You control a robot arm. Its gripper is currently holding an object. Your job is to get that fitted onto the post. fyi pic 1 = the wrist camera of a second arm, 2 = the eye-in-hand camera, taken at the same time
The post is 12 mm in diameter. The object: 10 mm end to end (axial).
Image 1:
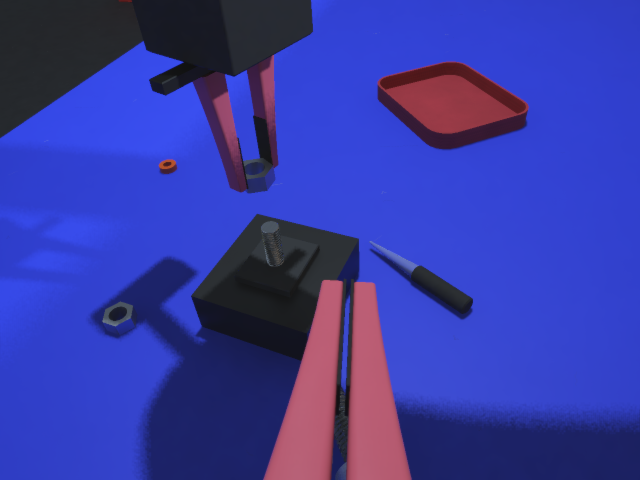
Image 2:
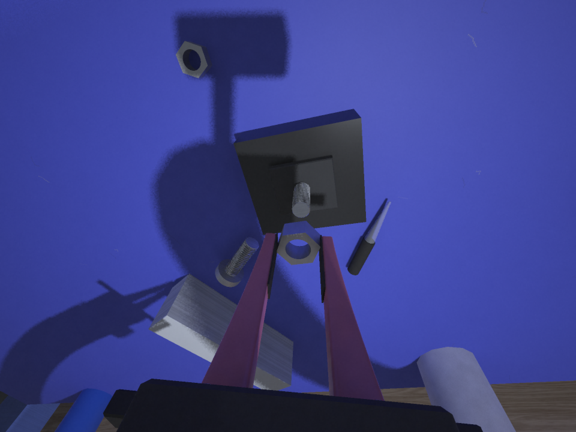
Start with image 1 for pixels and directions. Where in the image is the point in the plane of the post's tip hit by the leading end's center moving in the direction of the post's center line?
[264, 224]
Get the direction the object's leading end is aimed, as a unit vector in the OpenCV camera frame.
[0.08, 0.73, 0.68]
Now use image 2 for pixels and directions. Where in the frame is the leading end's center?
[299, 236]
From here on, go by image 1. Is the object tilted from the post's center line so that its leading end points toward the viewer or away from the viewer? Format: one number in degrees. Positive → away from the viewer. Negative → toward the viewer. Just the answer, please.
1
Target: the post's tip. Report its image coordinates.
[269, 226]
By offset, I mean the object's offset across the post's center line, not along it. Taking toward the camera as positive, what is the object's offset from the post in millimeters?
-2.8 mm
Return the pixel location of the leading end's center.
[257, 182]
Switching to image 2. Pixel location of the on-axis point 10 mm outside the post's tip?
[300, 219]
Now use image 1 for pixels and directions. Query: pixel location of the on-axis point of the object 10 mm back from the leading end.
[254, 168]
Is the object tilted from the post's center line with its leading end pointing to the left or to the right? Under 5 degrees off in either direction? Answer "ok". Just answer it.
ok
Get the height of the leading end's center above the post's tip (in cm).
3.27 cm
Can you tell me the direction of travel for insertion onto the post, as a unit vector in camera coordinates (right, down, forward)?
[0.06, 0.74, 0.68]
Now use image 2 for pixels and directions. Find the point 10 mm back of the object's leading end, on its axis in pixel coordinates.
[298, 249]
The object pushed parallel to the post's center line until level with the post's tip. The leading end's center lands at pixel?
[300, 204]
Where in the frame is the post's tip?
[301, 210]
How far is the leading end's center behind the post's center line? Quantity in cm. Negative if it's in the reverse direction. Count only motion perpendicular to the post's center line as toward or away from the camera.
-0.42
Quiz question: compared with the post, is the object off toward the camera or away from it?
Toward it
